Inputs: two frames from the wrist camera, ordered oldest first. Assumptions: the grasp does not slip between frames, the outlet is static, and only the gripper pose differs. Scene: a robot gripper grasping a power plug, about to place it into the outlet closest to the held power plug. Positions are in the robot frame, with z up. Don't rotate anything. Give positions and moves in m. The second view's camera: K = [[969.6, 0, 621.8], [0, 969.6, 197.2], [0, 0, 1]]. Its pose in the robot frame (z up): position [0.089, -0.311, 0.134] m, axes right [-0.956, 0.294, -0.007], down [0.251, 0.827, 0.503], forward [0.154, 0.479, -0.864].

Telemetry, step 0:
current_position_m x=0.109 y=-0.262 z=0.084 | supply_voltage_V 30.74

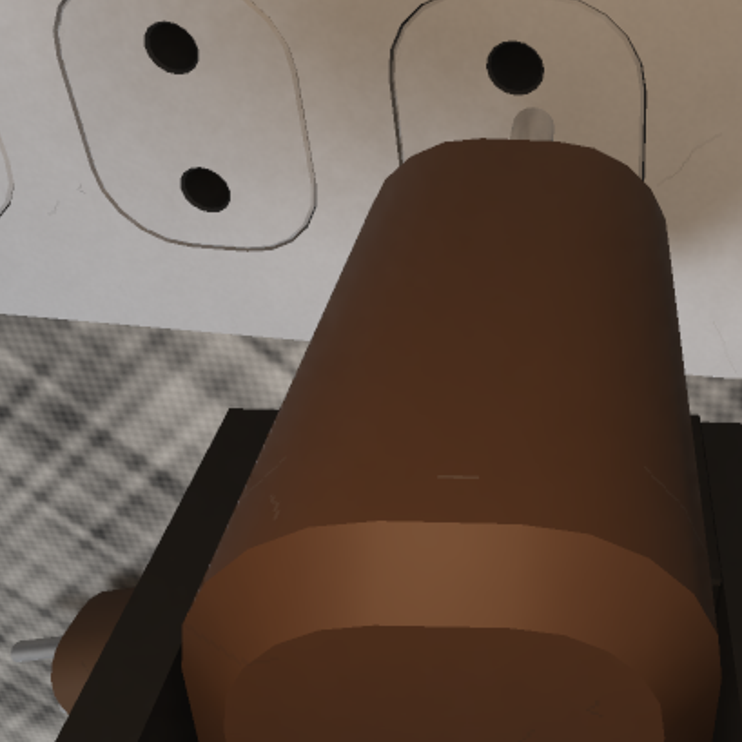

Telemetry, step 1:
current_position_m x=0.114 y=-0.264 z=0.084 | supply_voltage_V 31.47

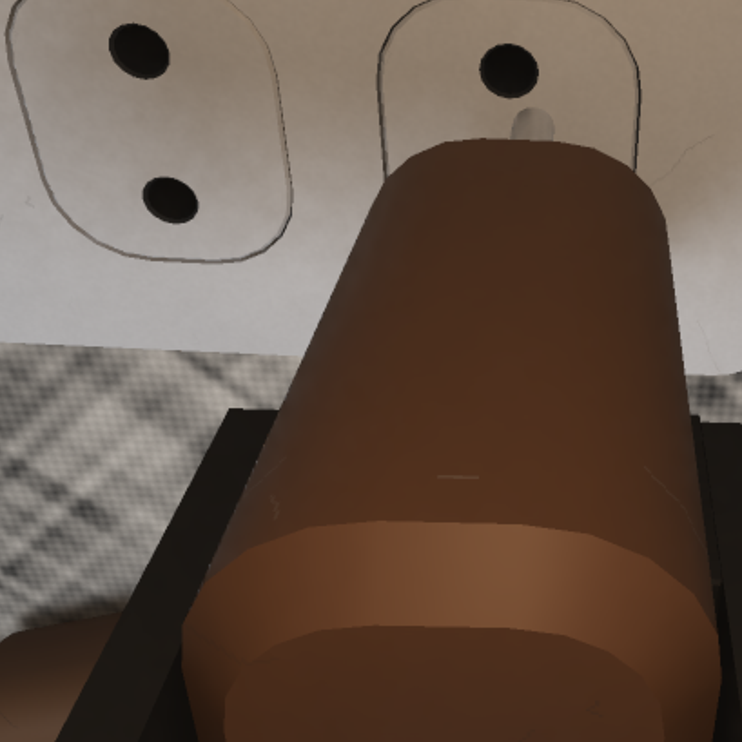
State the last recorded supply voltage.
31.47 V
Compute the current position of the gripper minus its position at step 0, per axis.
x=0.005 y=-0.002 z=0.000
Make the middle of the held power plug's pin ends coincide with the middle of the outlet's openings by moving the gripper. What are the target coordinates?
x=0.116 y=-0.268 z=0.076
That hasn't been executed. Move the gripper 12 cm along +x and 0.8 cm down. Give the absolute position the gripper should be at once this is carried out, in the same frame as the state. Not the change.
x=0.234 y=-0.264 z=0.076
